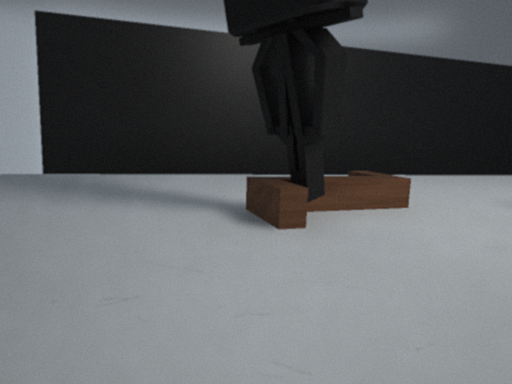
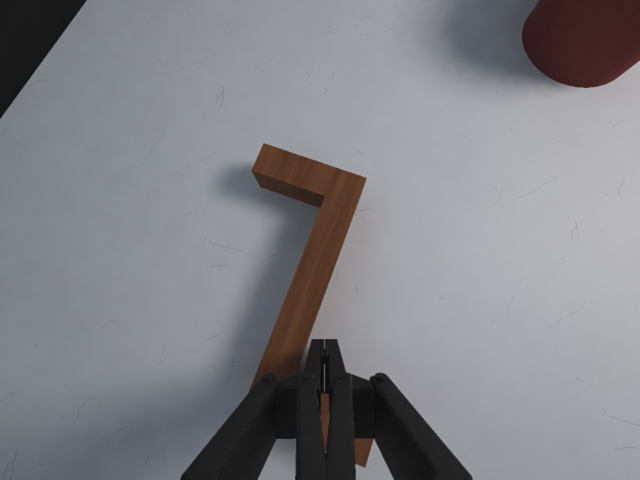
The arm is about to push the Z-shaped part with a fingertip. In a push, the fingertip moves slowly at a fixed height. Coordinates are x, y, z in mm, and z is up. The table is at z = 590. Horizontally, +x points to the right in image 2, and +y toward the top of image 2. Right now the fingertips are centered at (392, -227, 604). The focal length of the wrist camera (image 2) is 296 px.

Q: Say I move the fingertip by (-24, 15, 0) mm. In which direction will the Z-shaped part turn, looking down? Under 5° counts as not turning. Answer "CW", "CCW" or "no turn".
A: CW

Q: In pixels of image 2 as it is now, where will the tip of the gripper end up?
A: (282, 328)

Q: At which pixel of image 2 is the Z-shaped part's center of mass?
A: (309, 287)
